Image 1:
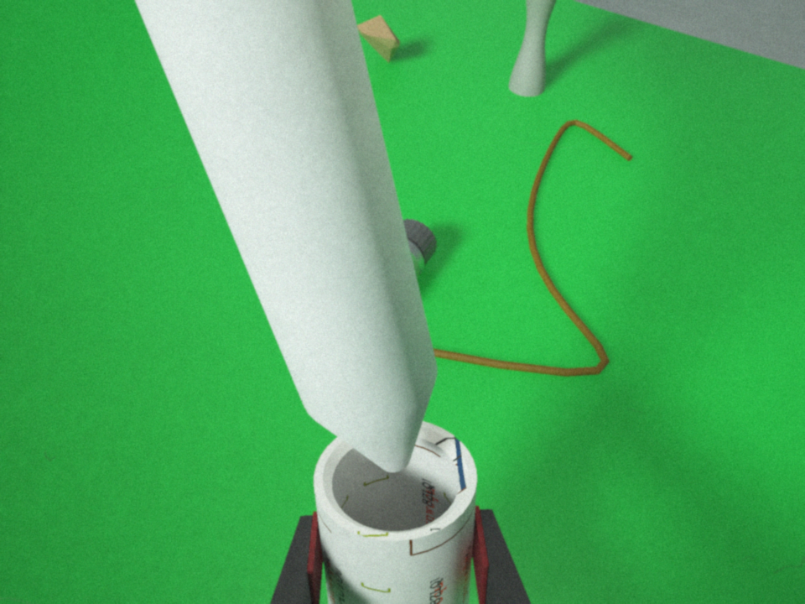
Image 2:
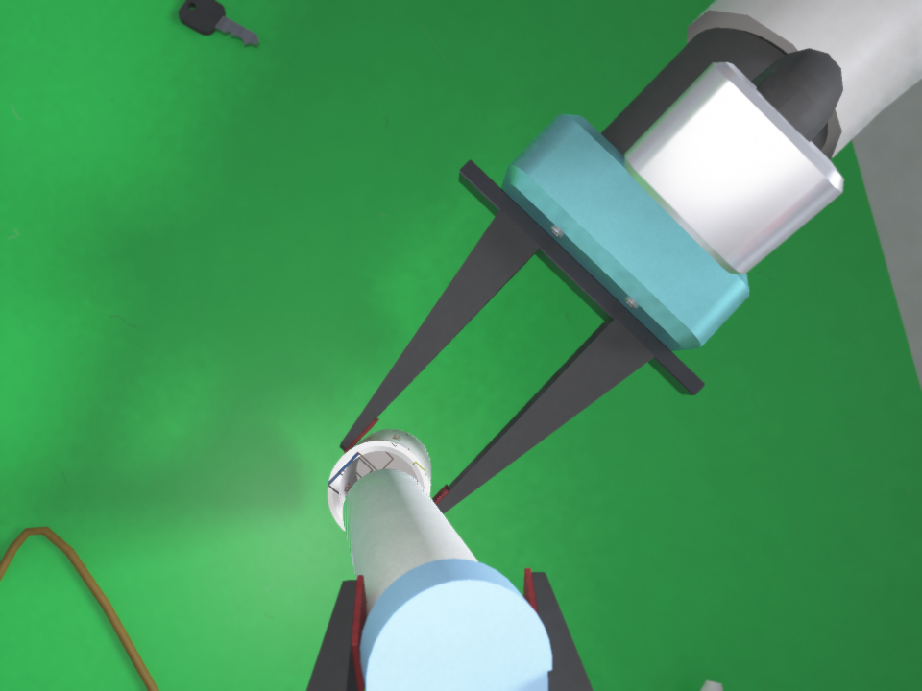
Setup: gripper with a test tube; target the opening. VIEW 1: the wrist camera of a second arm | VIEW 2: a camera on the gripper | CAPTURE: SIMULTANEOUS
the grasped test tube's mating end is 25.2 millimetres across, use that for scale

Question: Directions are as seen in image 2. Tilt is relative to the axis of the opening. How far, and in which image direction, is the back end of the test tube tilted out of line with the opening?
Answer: 11° to the right
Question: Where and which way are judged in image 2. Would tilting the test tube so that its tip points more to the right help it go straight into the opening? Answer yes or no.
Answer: yes
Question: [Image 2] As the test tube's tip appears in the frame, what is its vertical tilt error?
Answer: Tip tilted up
